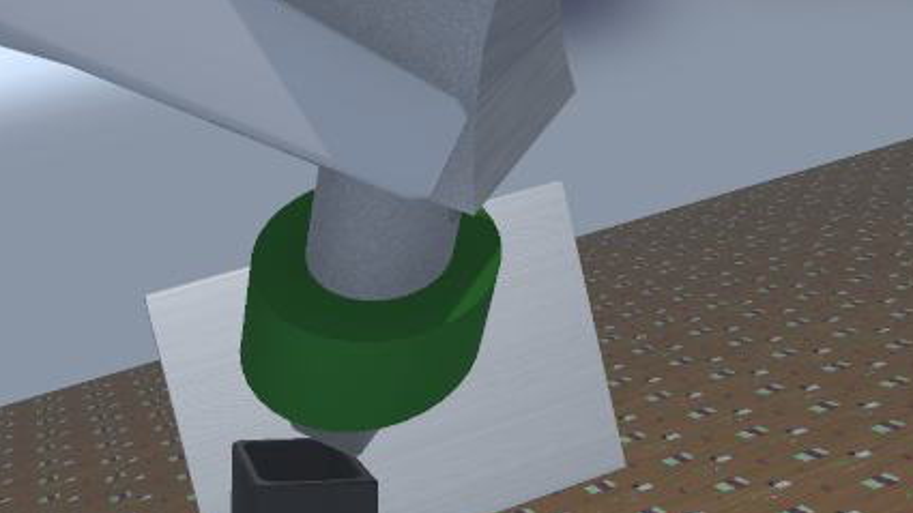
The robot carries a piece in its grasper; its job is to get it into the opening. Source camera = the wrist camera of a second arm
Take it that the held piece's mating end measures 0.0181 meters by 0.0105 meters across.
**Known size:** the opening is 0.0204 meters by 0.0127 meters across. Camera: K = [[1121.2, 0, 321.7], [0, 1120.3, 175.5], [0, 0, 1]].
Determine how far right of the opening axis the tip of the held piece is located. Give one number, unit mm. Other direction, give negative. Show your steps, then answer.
Tip at (351, 406), opening at (300, 458)
Gap along the axis ≈ 6.8 mm
Pushed straight in, it lands at (351, 456)
Its miss has a component of 50.5 px right
Scale that way ≈ 7.52 px/mm
Offset = 50.5 / 7.52 = 6.7 mm
Final answer: +6.7
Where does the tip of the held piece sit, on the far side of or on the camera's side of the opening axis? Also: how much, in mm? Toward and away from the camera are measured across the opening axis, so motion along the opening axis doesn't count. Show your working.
Tip at (351, 406), opening at (300, 458)
Gap along the axis ≈ 6.8 mm
Pushed straight in, it lands at (351, 456)
Its miss has a component of 2.9 px away from the camera
Scale that way ≈ 1.94 px/mm
Offset = 2.9 / 1.94 = 1.5 mm
Final answer: 1.5 mm to the far side
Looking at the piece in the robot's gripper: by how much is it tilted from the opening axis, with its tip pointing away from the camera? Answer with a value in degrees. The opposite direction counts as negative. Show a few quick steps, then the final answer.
If it were straight, the piece would be seen about 78° from end-on
It's seen about 50° from end-on
Its back end leans 78 - 50 = 28° towards the camera, so its tip points away from the camera
Final answer: +28
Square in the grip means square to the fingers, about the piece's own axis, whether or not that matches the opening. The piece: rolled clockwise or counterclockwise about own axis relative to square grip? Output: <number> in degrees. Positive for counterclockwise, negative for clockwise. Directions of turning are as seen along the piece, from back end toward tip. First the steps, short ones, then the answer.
Across its tip, its midline runs from (318, 391) to (385, 420)
Square in the fingers, that would run from (315, 397) to (388, 414)
So it's rolled about 15° clockwise
Final answer: -15
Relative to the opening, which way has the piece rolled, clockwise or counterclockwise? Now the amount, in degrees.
36° clockwise
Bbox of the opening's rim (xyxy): [242, 438, 365, 482]
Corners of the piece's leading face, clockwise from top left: (345, 359), (410, 386), (358, 458), (288, 427)
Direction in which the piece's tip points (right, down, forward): [-0.13, 0.87, 0.48]
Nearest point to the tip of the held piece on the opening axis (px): (301, 408)
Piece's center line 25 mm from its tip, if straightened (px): (353, 219)
